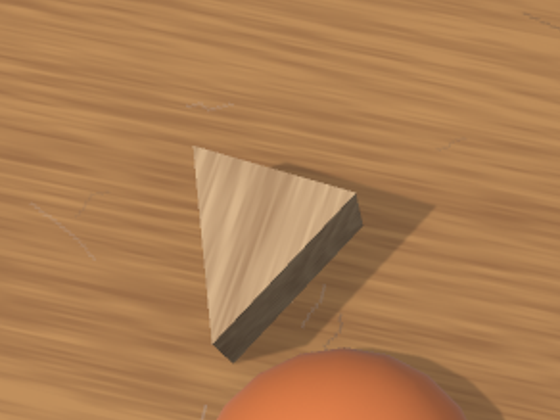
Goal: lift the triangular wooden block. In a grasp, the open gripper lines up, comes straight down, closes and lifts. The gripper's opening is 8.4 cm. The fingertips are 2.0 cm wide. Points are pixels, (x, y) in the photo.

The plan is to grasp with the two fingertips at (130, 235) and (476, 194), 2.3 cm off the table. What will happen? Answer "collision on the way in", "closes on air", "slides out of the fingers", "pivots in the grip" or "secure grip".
secure grip
